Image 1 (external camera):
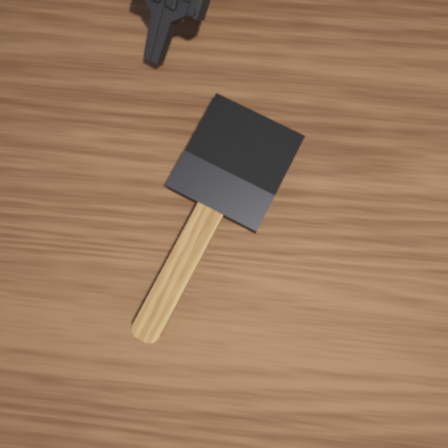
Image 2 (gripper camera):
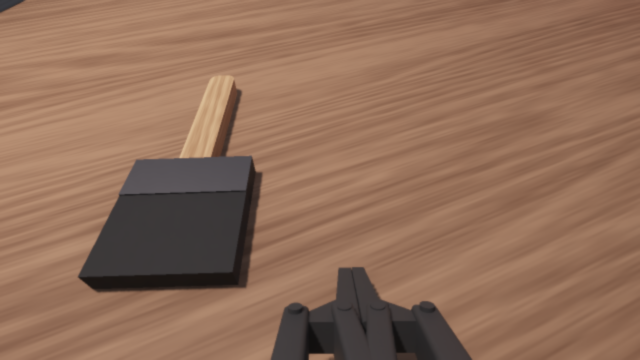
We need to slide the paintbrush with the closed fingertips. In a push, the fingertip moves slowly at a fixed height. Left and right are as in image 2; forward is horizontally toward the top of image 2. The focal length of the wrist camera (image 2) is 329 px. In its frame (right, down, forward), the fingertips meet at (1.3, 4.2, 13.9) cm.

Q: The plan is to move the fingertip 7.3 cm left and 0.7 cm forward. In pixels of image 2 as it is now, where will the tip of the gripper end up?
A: (186, 265)

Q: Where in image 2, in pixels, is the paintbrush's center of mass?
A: (193, 177)

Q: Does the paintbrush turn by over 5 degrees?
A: Yes.
